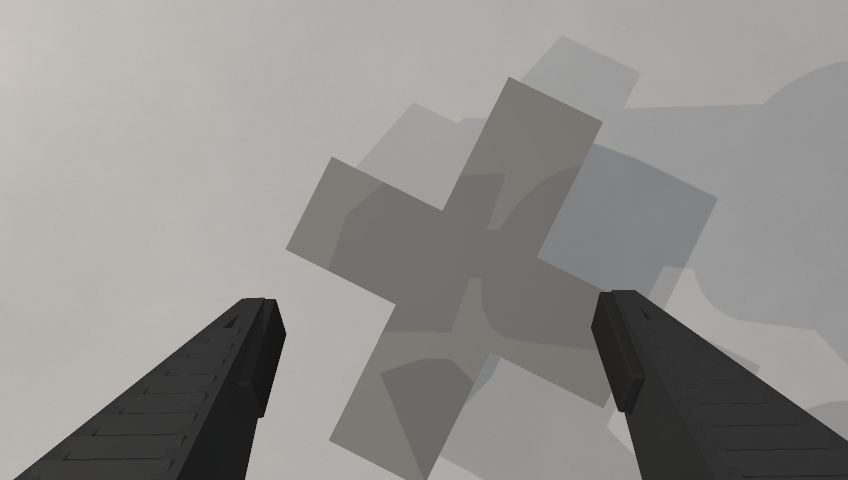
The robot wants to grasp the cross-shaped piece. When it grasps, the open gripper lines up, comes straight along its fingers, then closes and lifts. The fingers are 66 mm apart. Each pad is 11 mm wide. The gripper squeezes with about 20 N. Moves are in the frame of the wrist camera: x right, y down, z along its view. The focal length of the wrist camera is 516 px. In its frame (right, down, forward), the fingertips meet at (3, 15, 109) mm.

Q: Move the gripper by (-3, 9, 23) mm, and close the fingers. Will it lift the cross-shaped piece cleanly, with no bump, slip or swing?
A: No
